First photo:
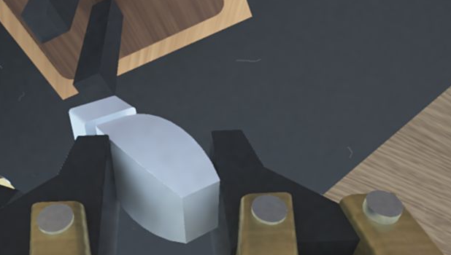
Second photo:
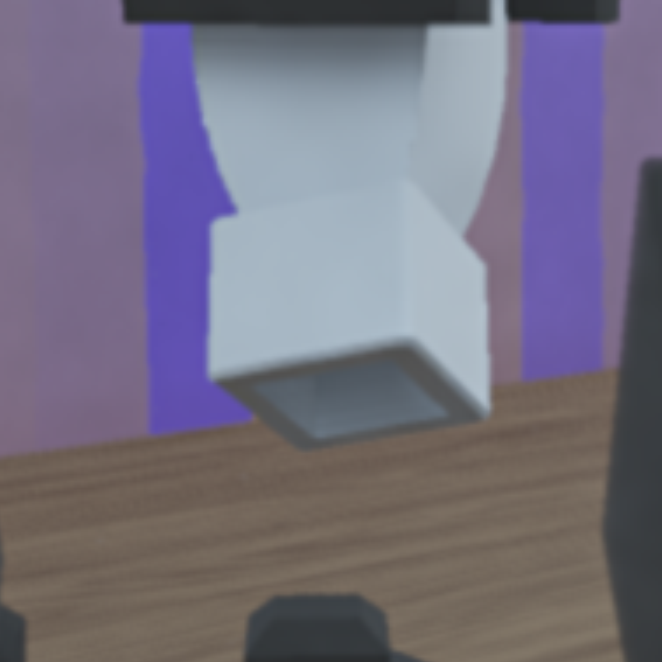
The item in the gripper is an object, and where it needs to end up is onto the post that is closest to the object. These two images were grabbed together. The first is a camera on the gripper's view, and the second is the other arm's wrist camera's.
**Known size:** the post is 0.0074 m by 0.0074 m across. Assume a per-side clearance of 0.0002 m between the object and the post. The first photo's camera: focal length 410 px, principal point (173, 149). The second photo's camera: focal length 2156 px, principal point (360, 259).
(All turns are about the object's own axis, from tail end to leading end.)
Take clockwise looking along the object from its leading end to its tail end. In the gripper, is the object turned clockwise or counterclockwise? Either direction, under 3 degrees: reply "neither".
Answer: clockwise

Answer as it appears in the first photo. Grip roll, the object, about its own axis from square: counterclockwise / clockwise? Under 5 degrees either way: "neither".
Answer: neither

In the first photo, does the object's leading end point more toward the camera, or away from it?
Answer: away

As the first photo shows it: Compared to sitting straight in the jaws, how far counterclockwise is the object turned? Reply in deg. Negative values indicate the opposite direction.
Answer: 4

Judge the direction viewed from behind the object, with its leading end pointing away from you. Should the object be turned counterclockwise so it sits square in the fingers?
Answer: no
